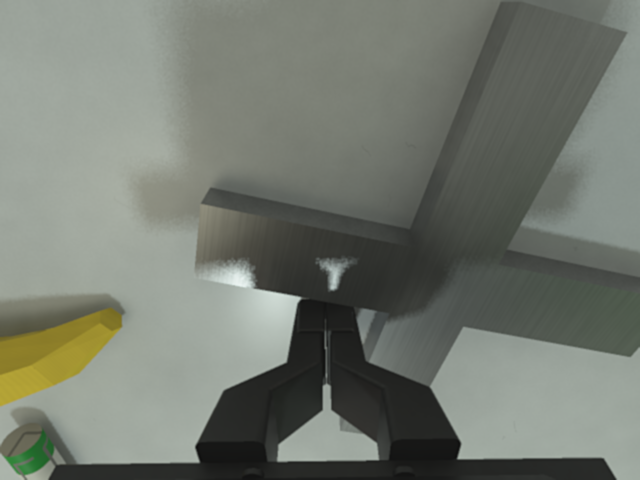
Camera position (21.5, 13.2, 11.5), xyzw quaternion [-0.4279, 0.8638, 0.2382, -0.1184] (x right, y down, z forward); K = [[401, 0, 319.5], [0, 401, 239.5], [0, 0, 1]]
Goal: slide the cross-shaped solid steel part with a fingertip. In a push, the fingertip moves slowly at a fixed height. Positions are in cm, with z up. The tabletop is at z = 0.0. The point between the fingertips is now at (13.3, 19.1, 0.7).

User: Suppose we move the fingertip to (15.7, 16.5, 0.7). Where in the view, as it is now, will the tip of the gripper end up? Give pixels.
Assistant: (346, 244)

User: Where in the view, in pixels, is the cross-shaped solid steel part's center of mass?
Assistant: (437, 279)

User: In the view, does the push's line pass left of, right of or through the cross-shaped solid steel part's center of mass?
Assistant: Left of it

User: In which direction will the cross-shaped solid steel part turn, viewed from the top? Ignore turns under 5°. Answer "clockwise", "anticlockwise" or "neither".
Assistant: clockwise
